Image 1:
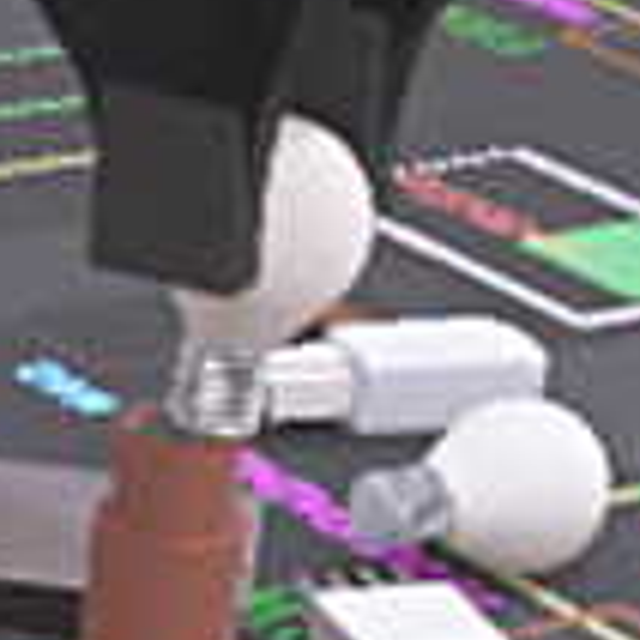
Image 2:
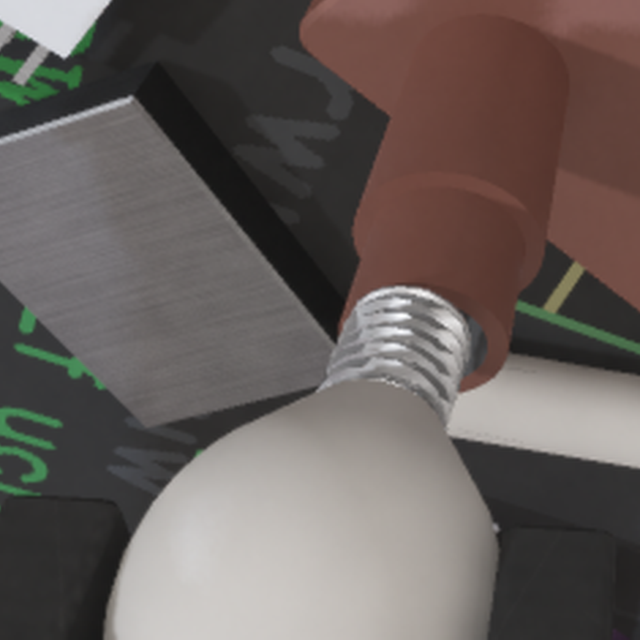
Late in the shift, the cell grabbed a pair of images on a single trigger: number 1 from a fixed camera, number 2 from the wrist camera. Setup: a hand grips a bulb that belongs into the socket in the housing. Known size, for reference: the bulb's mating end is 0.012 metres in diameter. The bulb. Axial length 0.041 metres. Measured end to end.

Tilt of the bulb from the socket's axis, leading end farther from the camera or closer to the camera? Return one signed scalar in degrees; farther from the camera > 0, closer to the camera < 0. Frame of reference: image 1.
+1
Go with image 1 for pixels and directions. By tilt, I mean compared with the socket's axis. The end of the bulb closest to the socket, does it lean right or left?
It leans left.
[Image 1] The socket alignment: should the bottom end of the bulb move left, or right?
Left
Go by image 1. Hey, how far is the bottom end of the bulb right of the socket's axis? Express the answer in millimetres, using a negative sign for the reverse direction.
+3.6
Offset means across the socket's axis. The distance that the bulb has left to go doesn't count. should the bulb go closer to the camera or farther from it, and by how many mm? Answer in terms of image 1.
farther from the camera, 1.1 mm
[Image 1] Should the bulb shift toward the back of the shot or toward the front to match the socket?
Toward the back
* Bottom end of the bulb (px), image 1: (211, 418)
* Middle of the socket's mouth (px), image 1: (182, 425)
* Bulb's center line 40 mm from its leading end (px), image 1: (285, 132)
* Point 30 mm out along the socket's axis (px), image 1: (207, 207)
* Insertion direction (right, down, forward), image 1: [-0.05, 0.91, 0.42]
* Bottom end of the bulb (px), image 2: (410, 330)
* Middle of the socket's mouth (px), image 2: (423, 341)
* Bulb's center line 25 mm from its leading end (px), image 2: (325, 571)
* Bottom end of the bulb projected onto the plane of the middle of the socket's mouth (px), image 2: (414, 315)
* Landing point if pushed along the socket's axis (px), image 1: (209, 431)
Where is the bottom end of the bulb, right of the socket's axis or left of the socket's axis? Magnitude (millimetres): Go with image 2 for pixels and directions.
Left, 1.5 mm
